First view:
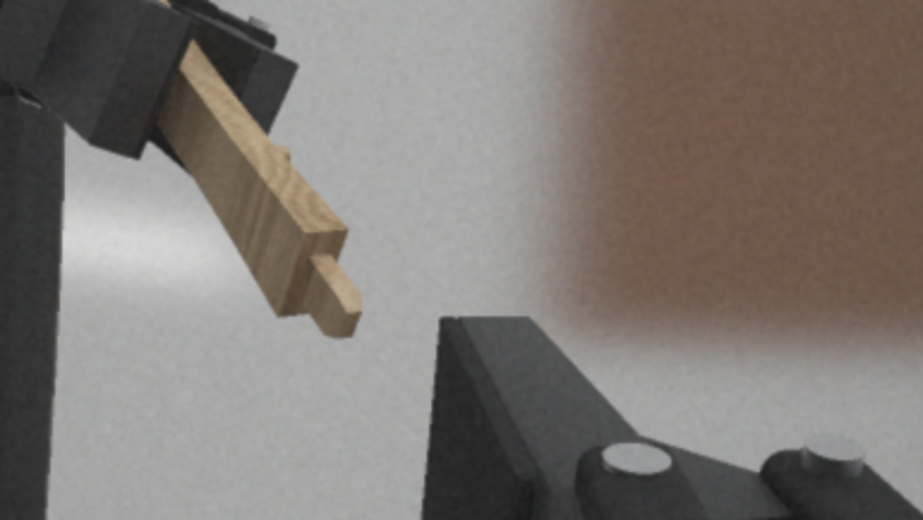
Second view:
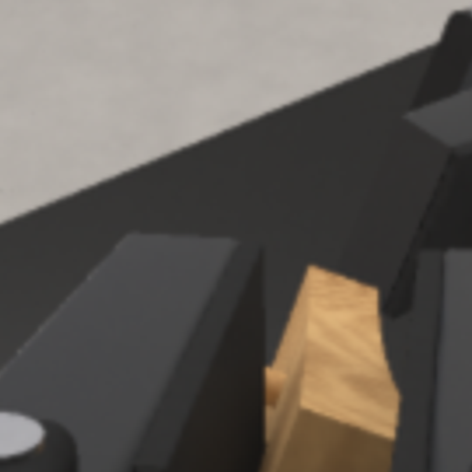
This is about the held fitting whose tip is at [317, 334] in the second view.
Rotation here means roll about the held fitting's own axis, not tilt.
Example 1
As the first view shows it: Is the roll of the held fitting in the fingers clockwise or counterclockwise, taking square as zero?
Counterclockwise
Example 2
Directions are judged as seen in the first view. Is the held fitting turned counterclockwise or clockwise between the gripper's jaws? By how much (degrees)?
Counterclockwise, 18.3°
